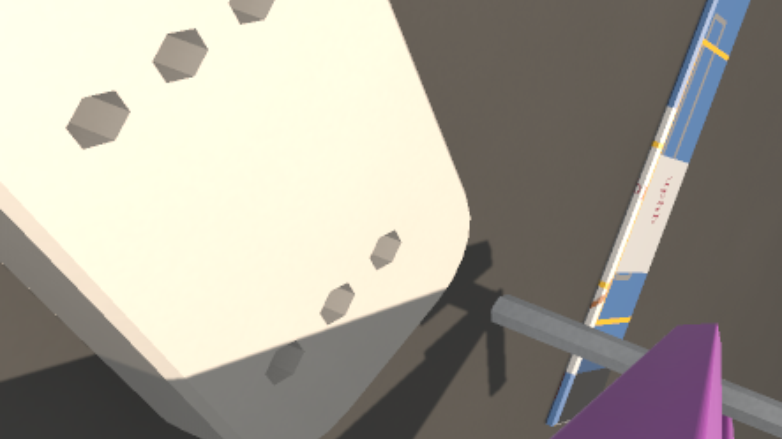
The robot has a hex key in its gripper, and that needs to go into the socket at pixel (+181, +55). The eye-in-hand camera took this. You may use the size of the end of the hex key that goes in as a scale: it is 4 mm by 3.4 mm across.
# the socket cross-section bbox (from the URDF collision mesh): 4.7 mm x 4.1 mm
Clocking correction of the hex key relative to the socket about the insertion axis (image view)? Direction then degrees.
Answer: CCW 17 deg
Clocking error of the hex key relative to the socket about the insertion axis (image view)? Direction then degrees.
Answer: CW 17 deg
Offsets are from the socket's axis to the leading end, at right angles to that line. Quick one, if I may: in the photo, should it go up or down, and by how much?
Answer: Up, 11.2 mm
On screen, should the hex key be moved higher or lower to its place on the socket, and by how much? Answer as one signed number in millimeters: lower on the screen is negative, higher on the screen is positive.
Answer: +11.2 mm
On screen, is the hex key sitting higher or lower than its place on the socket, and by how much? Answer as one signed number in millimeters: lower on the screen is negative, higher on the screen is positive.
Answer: -11.2 mm
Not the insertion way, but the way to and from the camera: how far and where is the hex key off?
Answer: 59.6 mm too far from the camera
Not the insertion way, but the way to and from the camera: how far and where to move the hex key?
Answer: 59.6 mm closer to the camera
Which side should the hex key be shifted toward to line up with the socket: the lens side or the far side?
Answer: the lens side
